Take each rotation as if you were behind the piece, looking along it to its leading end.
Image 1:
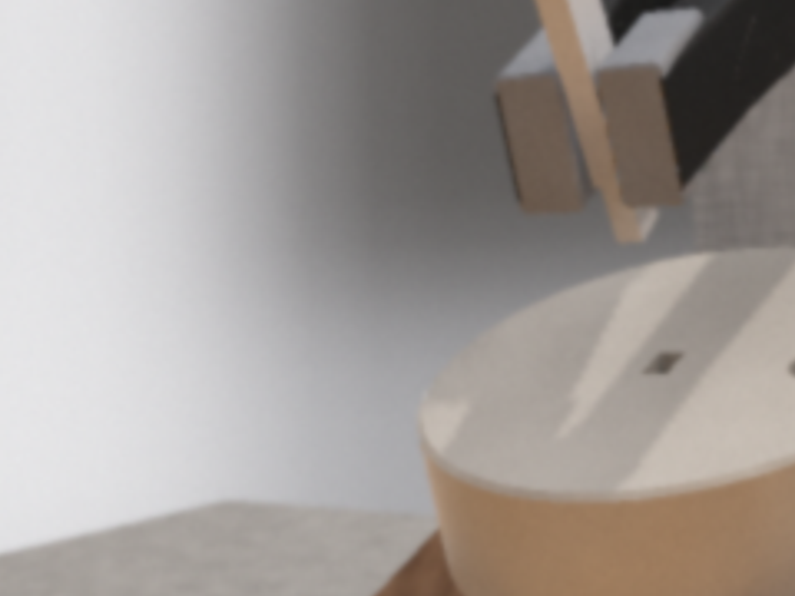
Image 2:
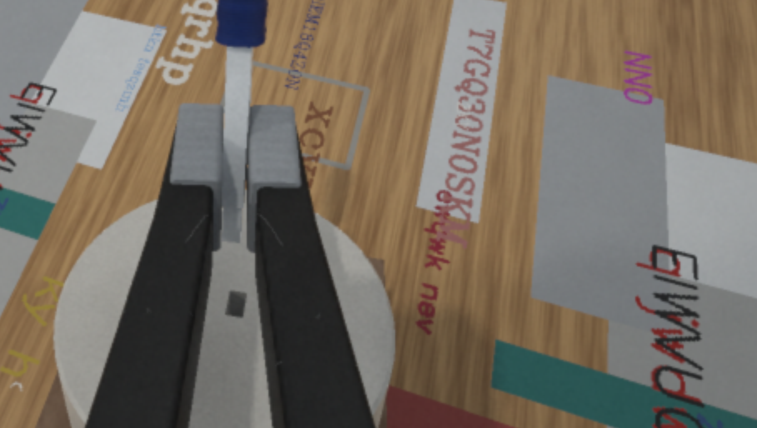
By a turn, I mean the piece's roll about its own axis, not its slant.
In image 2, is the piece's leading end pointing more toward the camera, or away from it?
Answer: Away
